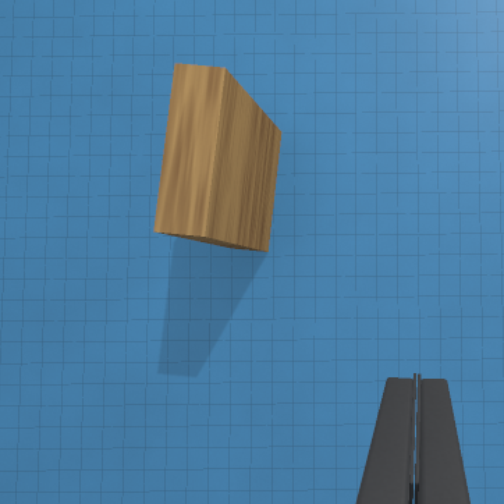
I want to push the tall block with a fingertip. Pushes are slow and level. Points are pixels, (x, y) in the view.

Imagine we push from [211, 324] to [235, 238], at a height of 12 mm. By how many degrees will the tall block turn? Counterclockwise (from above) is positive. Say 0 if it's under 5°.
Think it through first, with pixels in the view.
In the view, it goes mostly up.
The center of mass is at [229, 172]. Projected to the push's height, it's at [250, 185].
The push's line passes through the center of mass.
Pushing up, through the center of mass, slides it with almost no turn.
Answer: 0
